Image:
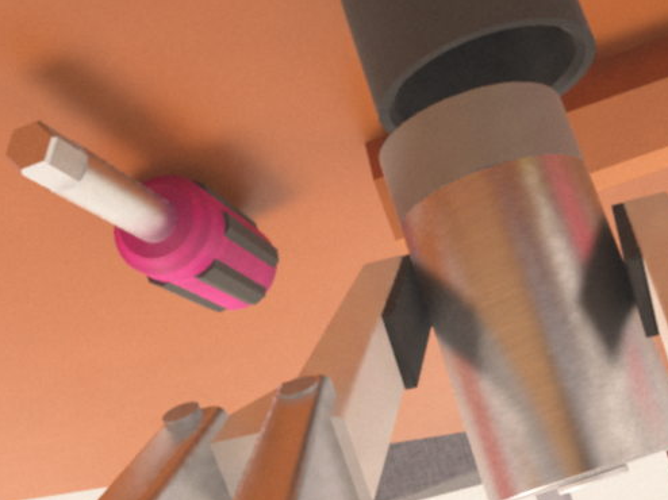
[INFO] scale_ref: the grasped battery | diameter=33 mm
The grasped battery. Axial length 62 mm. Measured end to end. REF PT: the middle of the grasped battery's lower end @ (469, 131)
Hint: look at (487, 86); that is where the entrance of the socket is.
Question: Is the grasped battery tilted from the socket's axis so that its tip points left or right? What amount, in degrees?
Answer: 0°
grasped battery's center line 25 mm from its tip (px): (516, 263)
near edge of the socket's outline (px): (474, 42)
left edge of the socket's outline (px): (398, 119)
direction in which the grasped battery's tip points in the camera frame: [-0.30, -0.91, 0.28]
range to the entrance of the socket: 16.4 cm
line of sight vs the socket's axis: 65°
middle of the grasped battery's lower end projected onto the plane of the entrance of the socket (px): (457, 97)
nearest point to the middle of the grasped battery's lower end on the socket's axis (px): (500, 120)
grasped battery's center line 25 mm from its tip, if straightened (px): (516, 263)
